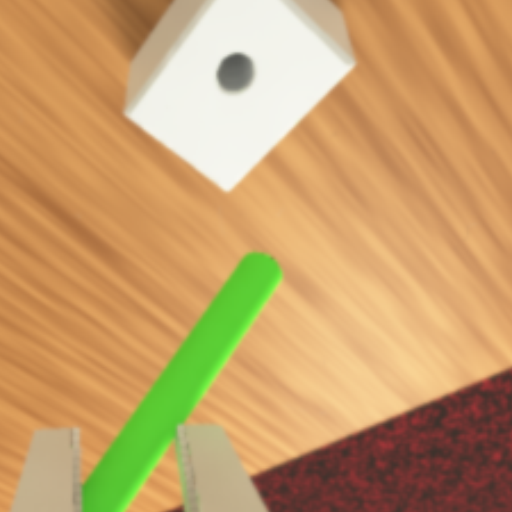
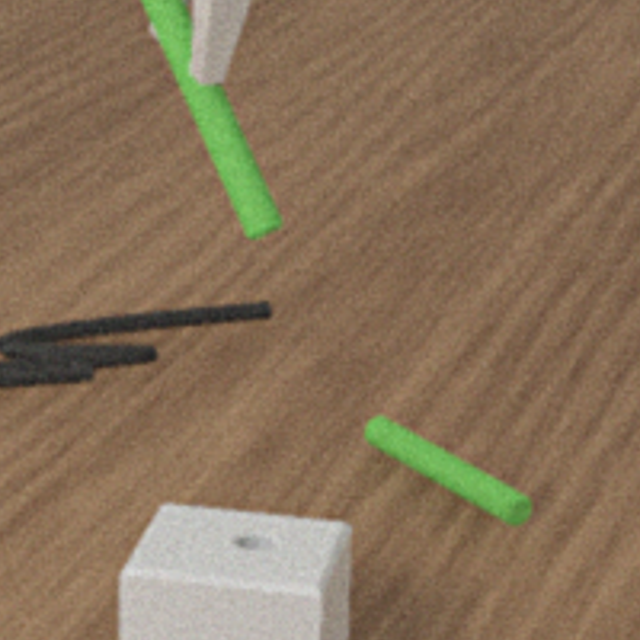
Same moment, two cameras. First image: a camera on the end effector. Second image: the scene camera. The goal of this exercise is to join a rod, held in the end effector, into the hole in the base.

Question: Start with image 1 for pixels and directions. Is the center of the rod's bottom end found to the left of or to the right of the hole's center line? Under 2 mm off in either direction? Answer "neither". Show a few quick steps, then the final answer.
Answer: Tip at [264, 265], hole at [235, 73]
Gap along the axis ≈ 73.9 mm
Pushed straight in, it lands at [249, 75]
Its miss has a component of 14.0 px to the right
Scale that way ≈ 4.11 px/mm
Offset = 14.0 / 4.11 = 3.4 mm
Answer: right
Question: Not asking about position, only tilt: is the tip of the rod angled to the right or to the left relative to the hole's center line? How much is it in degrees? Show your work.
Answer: Tip at [264, 265]
50 mm back along its center line: [118, 476]
If it were straight, that would be at [282, 491]
The difference has a component of 168.1 px to the left
At about 6.32 px/mm, that's 168.1 / 6.32 = 26.6 mm
Its back end leans asin(26.6 / 50) = 32° that way, so its tip points to the right
Answer: right, 32°
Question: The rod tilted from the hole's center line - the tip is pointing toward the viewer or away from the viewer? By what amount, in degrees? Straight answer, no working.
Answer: toward, 8°
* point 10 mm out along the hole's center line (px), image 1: [236, 93]
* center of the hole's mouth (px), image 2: [256, 540]
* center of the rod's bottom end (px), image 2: [267, 233]
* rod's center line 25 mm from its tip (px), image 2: [220, 129]
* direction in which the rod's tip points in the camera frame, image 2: [0.40, 0.91, -0.13]
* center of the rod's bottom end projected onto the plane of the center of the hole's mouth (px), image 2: [260, 547]
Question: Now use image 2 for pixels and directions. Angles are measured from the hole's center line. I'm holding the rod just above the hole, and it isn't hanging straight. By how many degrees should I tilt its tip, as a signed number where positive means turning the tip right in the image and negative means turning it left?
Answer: -25°
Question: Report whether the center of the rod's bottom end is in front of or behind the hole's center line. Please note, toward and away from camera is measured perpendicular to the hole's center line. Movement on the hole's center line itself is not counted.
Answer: in front
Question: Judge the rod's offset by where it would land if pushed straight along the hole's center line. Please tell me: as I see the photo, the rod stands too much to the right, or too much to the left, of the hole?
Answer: Too much to the right
